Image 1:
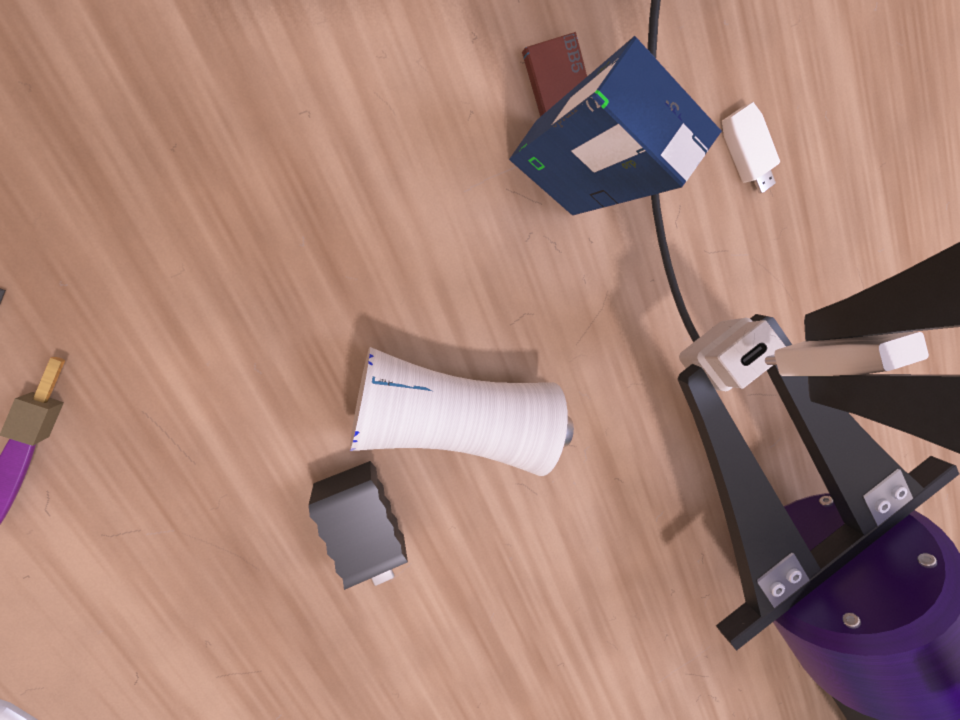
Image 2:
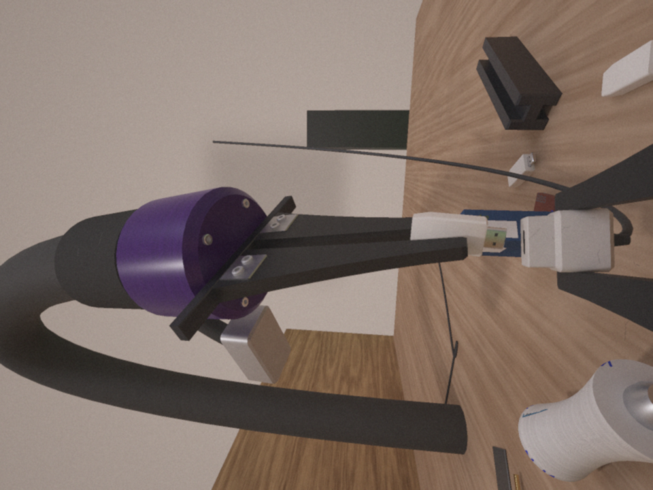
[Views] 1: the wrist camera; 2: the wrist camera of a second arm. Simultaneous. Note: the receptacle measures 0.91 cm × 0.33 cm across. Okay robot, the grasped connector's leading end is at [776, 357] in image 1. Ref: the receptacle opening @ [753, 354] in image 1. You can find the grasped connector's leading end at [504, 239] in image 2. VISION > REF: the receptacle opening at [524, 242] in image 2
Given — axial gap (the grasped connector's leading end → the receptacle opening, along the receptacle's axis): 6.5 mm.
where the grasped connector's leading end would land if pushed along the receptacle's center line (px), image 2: [525, 238]
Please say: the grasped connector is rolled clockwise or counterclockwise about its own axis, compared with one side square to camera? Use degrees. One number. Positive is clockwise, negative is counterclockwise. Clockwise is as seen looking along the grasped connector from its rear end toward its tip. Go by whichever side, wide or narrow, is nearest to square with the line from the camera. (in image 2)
21
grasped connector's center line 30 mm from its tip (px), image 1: [887, 352]
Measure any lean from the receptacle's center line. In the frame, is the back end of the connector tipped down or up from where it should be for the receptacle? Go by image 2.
up
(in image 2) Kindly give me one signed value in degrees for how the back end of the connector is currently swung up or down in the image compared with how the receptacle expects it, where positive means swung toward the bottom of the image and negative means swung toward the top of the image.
-8°
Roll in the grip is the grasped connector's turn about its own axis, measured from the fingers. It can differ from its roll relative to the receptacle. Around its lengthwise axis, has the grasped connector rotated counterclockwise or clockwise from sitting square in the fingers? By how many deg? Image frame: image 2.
counterclockwise, 12 deg
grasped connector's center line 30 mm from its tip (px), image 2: [420, 230]
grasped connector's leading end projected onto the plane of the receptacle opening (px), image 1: [762, 357]
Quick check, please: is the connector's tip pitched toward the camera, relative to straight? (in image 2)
No
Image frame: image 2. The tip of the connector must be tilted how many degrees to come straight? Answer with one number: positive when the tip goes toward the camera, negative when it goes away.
+3°
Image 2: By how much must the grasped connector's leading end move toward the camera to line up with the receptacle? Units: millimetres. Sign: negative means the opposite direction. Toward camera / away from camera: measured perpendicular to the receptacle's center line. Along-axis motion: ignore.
-2.3
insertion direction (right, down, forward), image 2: [0.93, -0.02, -0.37]
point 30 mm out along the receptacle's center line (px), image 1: [833, 353]
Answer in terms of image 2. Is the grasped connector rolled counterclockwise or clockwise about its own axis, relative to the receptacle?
clockwise
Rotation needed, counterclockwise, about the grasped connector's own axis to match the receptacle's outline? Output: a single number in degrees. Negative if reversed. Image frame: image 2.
23
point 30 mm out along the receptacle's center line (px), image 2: [437, 244]
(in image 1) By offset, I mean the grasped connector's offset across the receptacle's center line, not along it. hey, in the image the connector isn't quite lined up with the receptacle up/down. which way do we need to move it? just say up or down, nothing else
up
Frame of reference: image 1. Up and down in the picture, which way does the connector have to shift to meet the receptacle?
Up
